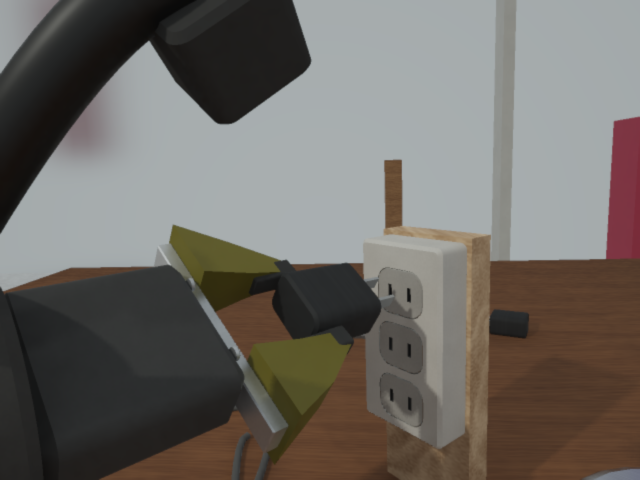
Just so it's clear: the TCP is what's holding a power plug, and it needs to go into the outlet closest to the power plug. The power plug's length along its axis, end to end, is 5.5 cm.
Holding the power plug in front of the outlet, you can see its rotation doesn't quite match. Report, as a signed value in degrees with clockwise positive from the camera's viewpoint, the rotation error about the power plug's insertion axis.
+33.6 degrees
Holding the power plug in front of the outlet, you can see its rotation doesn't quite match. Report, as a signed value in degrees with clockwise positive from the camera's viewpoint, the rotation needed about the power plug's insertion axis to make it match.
-33.6 degrees
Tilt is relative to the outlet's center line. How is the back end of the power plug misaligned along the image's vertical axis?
Tilted up
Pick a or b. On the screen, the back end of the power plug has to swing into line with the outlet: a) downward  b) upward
a
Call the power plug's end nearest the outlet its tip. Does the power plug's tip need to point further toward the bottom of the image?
No
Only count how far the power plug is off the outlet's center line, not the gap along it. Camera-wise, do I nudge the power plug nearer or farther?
farther
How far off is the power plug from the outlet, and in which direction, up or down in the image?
3.0 mm up
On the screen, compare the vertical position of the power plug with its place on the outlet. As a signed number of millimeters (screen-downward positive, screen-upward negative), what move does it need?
+3.0 mm
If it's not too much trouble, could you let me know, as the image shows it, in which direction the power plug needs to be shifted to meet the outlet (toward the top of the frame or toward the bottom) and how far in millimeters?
Toward the bottom of the frame, 3.0 mm
